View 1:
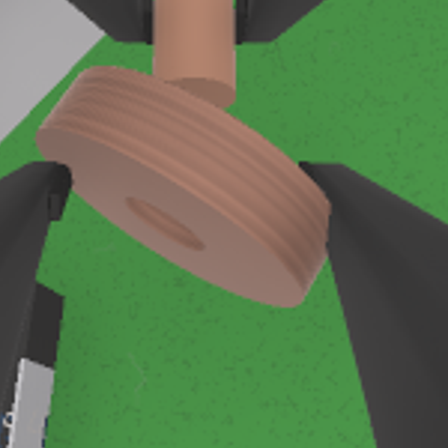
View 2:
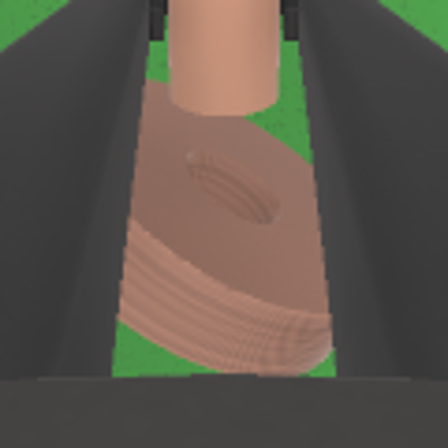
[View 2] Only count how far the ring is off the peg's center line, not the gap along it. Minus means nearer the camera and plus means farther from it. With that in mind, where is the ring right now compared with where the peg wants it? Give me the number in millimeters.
-2.1 mm
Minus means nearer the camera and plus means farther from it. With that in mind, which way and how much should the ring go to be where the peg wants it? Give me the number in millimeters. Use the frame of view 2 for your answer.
+2.1 mm
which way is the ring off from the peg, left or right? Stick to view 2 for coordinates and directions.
right
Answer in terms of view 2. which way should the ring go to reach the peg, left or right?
left
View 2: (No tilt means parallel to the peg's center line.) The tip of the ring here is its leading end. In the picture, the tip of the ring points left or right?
right
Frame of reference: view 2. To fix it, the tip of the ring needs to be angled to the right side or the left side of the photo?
It needs to be angled to the left side.
